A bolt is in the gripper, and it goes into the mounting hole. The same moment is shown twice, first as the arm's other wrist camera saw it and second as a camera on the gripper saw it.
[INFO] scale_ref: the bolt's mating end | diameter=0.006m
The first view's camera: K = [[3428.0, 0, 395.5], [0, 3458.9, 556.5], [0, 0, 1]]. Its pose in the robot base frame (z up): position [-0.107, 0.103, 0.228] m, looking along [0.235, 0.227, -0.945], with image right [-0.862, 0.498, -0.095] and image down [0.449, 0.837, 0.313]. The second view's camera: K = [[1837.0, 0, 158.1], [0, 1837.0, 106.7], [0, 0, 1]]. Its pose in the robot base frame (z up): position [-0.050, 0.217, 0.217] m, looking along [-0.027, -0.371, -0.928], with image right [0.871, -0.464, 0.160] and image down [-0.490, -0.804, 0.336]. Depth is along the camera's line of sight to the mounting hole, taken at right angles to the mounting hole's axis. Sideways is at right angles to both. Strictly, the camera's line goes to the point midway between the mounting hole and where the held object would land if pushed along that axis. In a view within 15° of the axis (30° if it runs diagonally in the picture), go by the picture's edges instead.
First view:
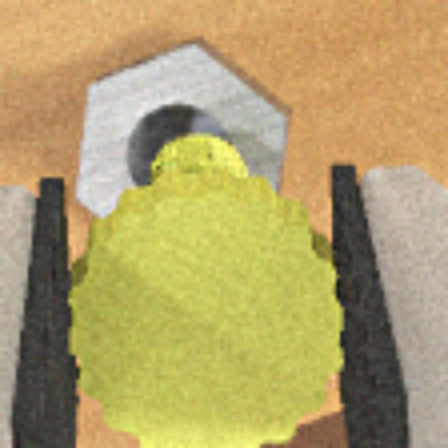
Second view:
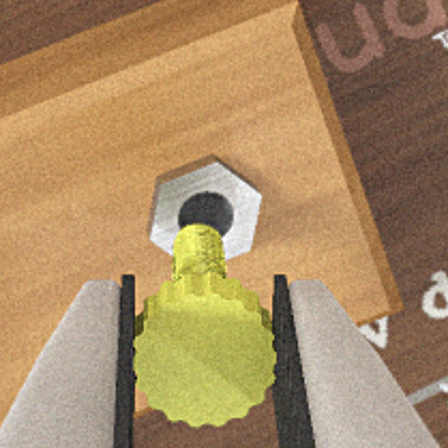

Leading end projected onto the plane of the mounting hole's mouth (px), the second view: (186, 220)
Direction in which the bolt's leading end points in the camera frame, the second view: [0.00, -0.30, 0.95]
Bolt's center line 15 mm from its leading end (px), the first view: (203, 250)
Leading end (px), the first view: (199, 182)
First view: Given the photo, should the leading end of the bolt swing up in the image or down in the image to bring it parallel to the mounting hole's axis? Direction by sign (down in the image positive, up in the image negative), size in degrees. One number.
2
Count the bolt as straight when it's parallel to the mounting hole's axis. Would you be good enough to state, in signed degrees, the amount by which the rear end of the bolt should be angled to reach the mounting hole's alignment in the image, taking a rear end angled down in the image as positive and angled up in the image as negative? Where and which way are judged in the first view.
-2°
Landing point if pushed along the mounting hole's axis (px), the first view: (218, 155)
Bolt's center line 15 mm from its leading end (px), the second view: (201, 300)
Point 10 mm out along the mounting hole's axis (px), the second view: (222, 252)
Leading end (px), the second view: (198, 247)
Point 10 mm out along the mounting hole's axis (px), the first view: (154, 193)
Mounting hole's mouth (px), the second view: (206, 217)
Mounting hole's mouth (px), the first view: (180, 158)
